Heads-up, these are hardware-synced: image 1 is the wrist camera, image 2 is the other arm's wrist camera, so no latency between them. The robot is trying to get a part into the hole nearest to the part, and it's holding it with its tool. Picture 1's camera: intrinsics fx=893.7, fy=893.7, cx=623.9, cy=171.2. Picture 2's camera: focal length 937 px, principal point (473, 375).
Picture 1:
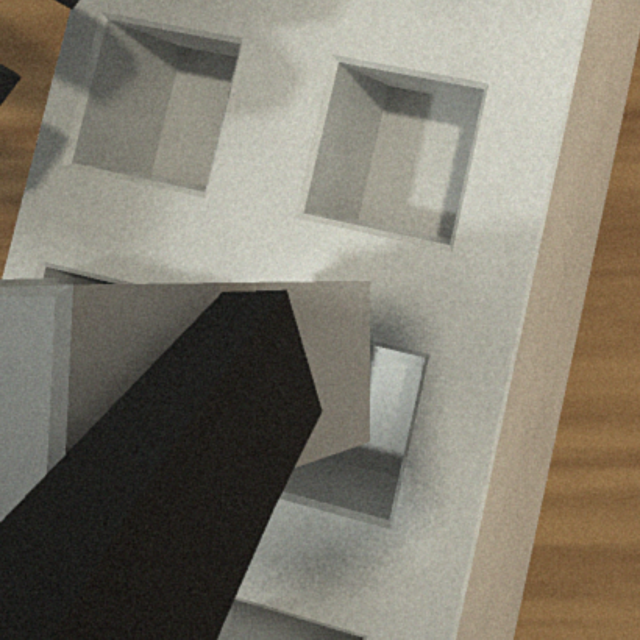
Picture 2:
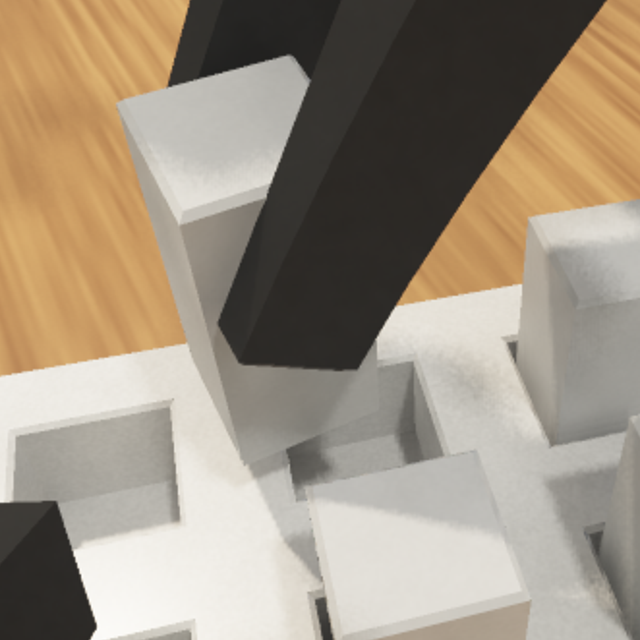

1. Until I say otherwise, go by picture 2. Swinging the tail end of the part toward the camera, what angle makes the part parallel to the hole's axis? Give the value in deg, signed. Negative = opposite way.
-6

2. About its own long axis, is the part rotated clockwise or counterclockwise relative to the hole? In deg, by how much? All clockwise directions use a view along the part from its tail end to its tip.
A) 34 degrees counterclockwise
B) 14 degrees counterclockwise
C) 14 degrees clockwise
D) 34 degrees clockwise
B

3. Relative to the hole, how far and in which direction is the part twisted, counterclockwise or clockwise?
It's twisted 14° counterclockwise.

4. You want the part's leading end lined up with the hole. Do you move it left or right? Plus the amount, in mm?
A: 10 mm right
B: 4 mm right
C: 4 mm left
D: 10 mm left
A

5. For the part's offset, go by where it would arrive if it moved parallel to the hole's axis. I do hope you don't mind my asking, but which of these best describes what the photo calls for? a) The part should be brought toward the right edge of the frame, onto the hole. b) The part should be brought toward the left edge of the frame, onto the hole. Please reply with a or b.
a

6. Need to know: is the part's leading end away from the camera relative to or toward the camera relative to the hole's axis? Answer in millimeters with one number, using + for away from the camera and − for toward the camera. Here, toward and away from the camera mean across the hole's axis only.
-1

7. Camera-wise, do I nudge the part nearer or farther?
farther

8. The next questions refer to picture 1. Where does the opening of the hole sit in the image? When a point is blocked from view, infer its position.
(329, 420)

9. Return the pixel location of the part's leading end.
(304, 360)

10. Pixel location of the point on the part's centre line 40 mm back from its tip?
(16, 405)

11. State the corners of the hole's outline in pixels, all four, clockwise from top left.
(275, 323), (422, 358), (386, 522), (238, 481)

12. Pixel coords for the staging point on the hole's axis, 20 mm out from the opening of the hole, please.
(248, 451)

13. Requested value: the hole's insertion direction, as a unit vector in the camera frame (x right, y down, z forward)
[0.14, 0.10, 0.98]

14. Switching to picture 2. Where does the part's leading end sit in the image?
(285, 387)

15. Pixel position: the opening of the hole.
(357, 423)

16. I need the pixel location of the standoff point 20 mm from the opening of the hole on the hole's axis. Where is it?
(347, 328)

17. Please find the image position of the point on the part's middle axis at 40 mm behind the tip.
(246, 166)

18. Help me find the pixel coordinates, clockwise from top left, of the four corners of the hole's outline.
(273, 383), (412, 357), (448, 465), (295, 498)

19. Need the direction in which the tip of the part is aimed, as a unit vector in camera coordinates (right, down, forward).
[-0.06, 0.59, 0.81]

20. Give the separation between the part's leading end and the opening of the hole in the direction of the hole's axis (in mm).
11 mm

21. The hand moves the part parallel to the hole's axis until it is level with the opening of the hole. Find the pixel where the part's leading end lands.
(294, 437)

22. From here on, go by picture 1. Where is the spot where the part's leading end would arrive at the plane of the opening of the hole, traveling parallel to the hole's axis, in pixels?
(344, 351)

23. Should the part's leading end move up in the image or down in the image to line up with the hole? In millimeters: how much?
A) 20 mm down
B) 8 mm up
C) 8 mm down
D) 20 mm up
C

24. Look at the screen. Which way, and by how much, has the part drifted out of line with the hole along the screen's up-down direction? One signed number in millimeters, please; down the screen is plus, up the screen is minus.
-8 mm
